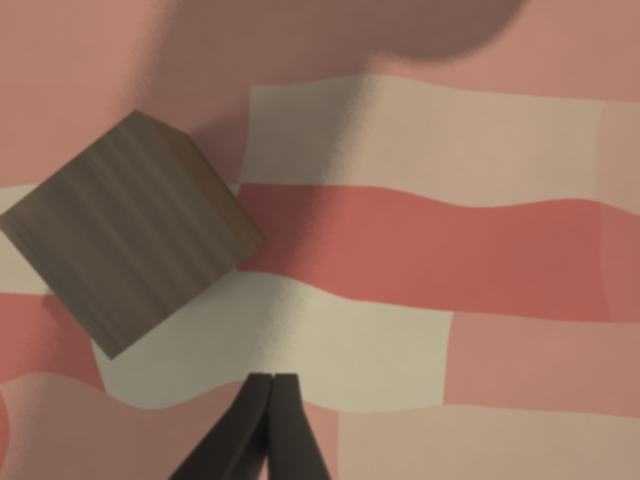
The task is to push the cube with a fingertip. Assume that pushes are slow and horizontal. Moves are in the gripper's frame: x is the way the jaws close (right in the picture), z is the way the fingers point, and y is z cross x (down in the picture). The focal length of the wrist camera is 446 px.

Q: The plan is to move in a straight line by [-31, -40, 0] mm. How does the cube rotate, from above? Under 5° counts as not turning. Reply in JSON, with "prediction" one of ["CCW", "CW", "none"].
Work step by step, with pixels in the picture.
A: The push goes from [273, 398] to [169, 269].
In the picture, it goes mostly up.
The center of mass is at [154, 231]. Projected to the push's height, it's at [141, 234].
The push's line passes through the center of mass.
Pushing up, through the center of mass, slides it with almost no turn.
Answer: {"prediction": "none"}
